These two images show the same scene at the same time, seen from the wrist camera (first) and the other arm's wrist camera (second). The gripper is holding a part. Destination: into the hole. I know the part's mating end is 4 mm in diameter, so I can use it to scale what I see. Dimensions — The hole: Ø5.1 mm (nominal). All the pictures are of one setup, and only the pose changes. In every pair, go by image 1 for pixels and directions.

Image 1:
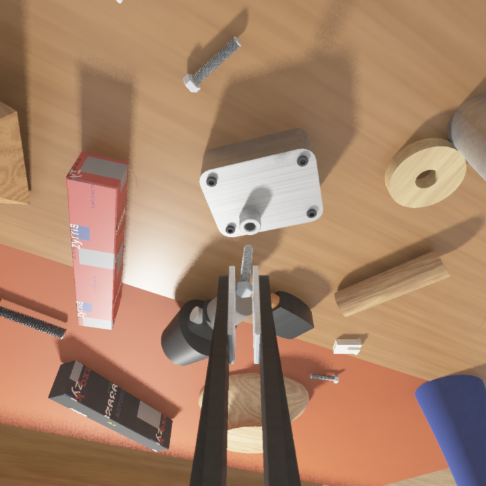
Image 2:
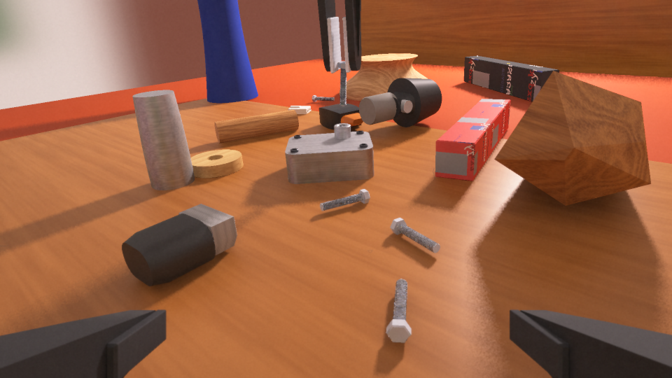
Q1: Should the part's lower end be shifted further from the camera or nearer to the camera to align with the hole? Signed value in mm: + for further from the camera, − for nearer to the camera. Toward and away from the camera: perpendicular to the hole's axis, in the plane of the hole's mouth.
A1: -1
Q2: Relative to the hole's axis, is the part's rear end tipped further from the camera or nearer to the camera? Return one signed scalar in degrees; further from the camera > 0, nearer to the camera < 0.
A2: -2
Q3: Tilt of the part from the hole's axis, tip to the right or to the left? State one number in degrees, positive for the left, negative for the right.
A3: -5
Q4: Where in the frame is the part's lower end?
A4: (248, 248)
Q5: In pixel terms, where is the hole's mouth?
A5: (250, 227)

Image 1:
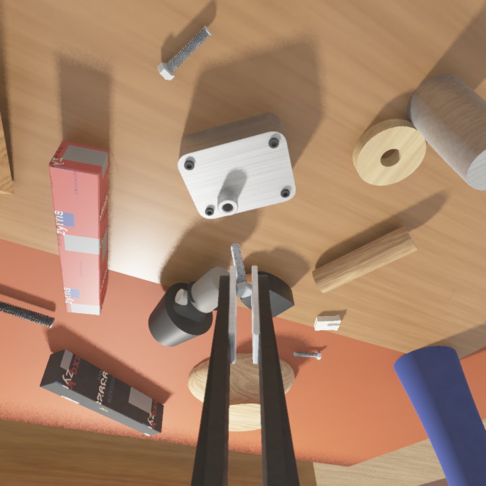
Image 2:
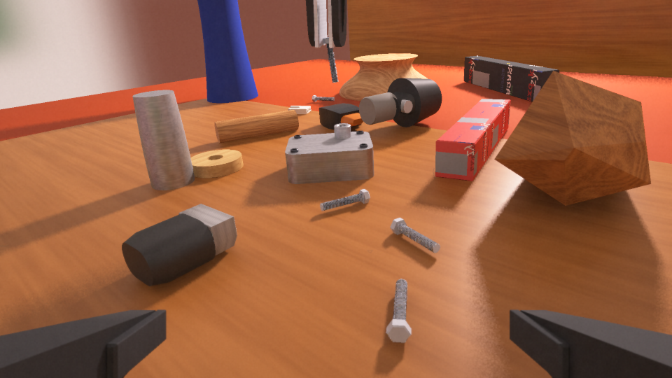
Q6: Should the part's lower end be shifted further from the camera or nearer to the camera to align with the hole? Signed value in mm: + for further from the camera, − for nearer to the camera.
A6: 0
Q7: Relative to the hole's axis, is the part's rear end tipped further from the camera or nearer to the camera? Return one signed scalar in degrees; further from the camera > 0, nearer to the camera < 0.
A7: 0
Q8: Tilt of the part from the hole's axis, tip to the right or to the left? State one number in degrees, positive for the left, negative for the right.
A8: +6
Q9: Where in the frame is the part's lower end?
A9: (235, 246)
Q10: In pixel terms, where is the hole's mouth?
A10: (227, 208)

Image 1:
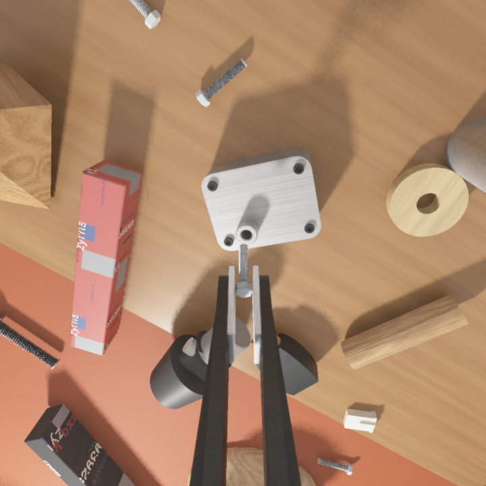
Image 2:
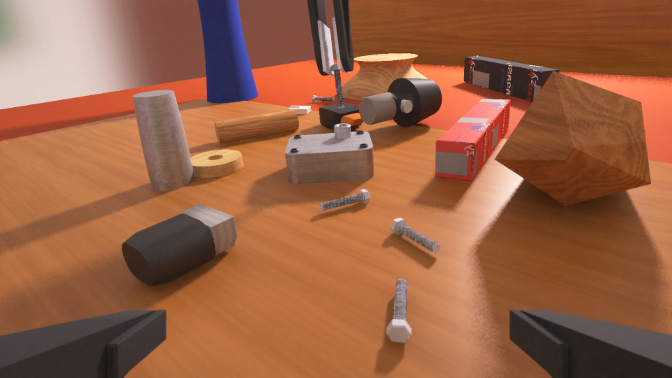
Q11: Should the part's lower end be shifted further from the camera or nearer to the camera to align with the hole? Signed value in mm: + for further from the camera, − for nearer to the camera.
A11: 0
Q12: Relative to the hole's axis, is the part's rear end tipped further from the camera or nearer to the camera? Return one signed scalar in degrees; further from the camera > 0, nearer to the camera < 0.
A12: +15
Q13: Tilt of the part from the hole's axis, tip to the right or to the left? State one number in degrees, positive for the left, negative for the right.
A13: +11
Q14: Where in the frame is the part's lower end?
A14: (243, 246)
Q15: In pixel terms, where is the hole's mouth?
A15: (246, 235)

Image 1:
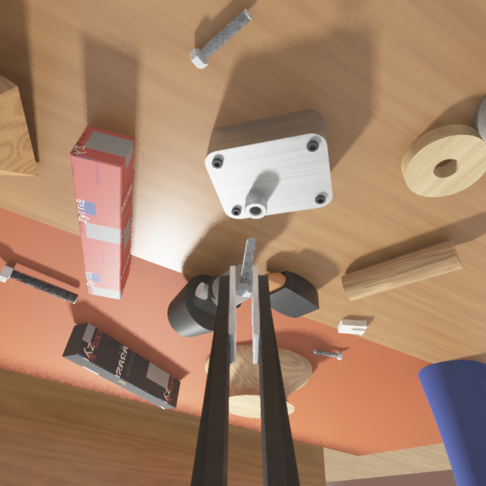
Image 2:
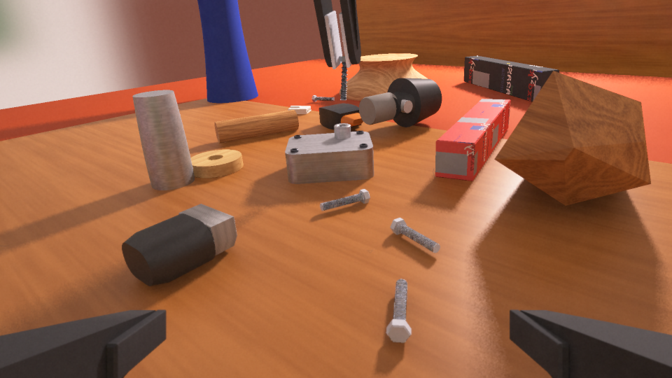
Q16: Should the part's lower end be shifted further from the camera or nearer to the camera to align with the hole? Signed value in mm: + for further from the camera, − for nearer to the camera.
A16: -3
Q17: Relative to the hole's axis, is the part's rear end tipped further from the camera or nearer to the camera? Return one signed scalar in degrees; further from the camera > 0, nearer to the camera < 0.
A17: +6
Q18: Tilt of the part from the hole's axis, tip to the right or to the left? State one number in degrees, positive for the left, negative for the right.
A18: -4
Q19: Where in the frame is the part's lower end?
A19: (251, 240)
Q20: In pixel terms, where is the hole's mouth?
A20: (255, 211)

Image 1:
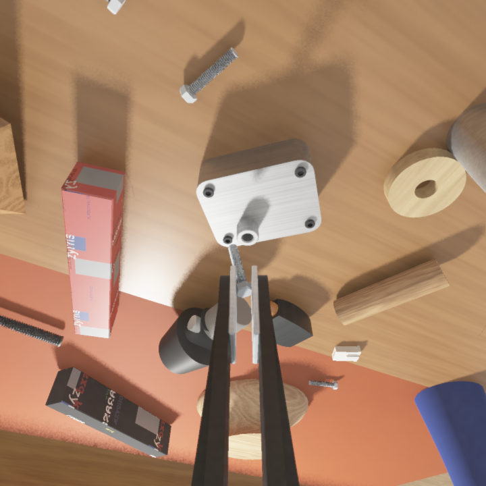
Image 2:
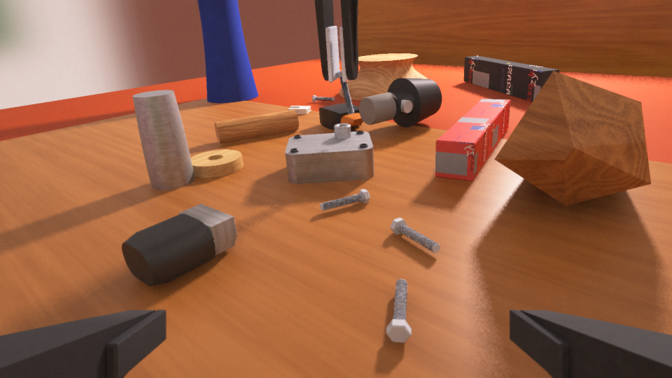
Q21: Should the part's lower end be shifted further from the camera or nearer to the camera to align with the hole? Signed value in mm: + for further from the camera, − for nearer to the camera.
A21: +2
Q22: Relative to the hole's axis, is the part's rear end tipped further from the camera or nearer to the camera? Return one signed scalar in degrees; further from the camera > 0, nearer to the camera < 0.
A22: 0
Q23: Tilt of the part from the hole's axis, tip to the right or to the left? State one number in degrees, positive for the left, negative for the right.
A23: +11
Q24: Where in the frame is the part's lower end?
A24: (232, 247)
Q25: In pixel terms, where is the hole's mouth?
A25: (247, 238)
